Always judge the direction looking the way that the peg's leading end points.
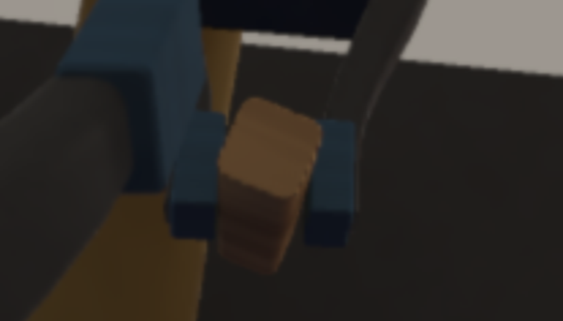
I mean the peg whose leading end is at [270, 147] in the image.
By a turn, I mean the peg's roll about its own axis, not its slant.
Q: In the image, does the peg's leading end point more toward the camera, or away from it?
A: Toward

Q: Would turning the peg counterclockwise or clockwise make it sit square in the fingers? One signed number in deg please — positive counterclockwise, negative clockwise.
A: -19.2
